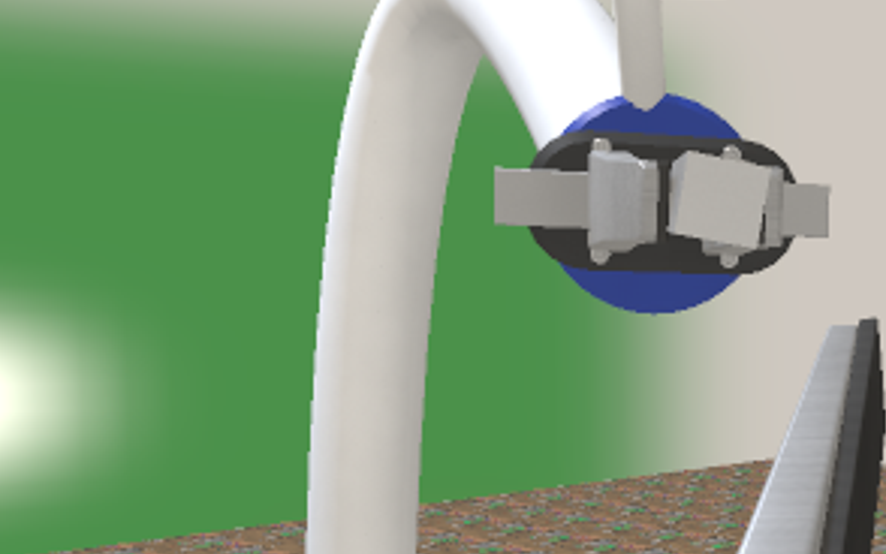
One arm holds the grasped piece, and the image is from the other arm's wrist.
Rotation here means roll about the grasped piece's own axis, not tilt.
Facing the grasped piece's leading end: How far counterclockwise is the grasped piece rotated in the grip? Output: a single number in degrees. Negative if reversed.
-9
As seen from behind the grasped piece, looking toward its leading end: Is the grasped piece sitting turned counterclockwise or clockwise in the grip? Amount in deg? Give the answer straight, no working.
counterclockwise, 9°
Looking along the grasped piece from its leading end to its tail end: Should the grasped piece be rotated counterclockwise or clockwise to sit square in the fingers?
counterclockwise
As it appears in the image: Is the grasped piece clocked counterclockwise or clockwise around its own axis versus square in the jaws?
clockwise
